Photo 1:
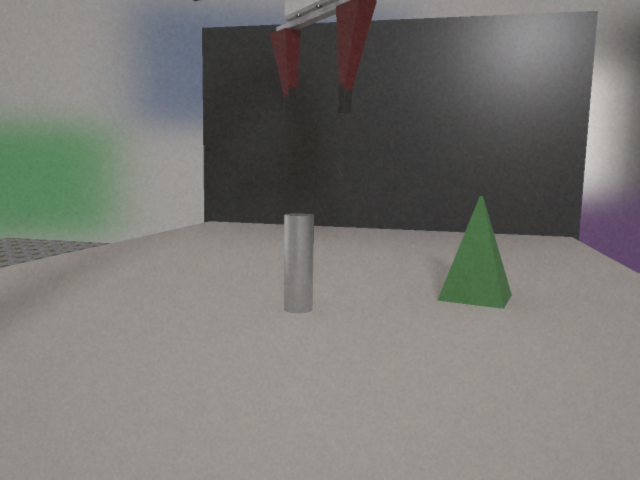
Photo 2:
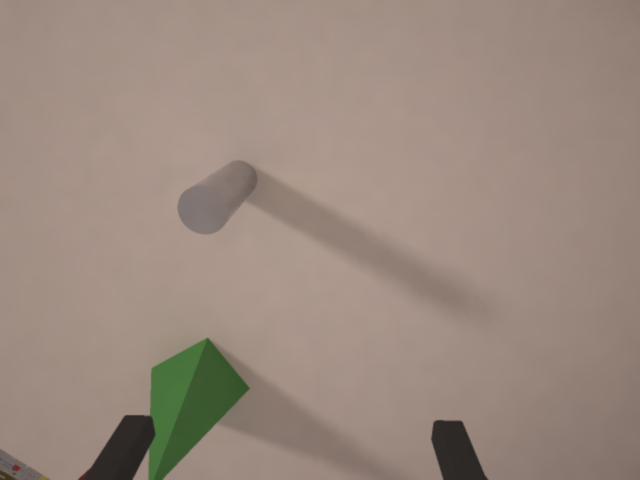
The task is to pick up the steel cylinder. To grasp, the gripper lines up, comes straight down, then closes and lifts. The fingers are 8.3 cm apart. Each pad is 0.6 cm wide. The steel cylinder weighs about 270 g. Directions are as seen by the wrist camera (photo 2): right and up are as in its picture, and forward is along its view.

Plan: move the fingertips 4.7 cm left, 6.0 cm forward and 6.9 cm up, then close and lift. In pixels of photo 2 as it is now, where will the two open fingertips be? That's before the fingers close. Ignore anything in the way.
[108, 210] and [289, 211]

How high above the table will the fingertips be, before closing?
8.2 cm

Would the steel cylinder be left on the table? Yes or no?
Yes

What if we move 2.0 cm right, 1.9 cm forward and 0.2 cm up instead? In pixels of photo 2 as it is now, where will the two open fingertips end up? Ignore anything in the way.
[235, 392] and [472, 395]

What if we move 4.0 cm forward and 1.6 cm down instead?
[197, 416] and [402, 420]
